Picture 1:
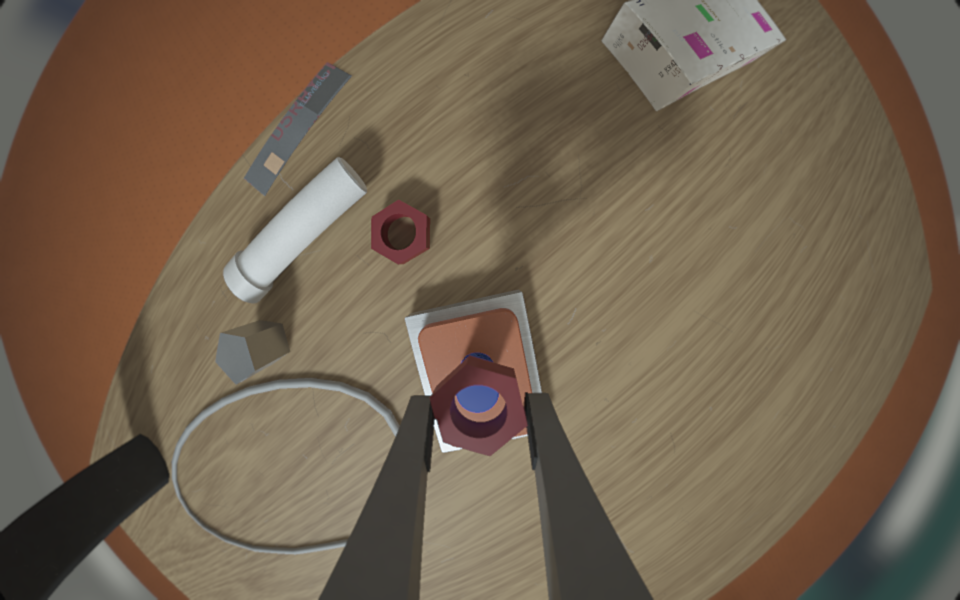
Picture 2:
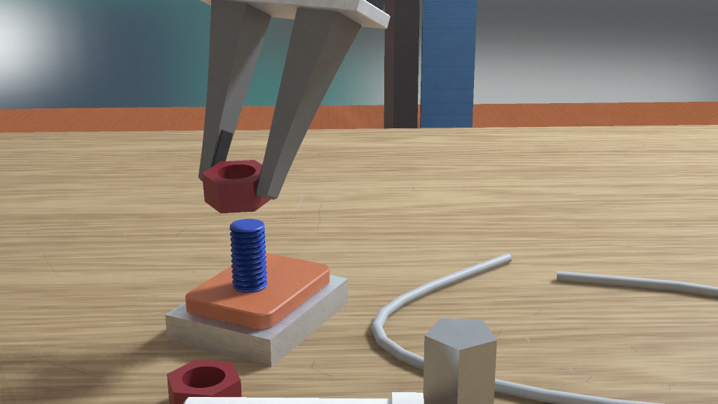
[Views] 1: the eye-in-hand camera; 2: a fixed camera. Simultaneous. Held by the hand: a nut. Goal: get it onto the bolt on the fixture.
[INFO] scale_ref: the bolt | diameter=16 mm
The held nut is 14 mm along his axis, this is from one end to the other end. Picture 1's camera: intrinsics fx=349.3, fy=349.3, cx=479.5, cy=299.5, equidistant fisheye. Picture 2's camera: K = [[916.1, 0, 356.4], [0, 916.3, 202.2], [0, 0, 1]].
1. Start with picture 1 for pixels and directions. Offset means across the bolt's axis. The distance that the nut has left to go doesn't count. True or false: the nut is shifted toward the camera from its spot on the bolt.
True

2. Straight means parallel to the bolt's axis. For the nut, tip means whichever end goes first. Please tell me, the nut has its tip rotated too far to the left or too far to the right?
Too far to the right.

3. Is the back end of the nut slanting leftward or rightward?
It slants leftward.

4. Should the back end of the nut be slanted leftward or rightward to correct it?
It should be slanted rightward.

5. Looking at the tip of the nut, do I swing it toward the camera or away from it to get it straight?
Toward

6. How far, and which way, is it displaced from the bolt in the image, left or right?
0.9 mm right

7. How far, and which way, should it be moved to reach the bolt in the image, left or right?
0.9 mm left
